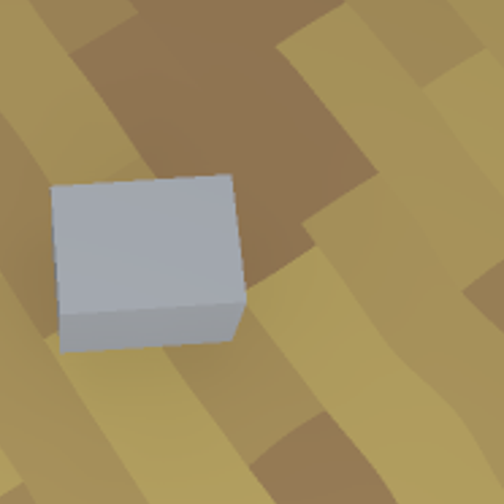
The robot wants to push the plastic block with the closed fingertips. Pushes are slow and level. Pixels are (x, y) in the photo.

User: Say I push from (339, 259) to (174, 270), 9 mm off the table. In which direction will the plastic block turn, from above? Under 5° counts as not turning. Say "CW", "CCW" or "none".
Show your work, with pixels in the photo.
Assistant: In the photo, it goes mostly left.
The center of mass is at (143, 266). Projected to the push's height, it's at (142, 273).
The push's line passes through the center of mass.
Pushing left, through the center of mass, slides it with almost no turn.
Answer: none
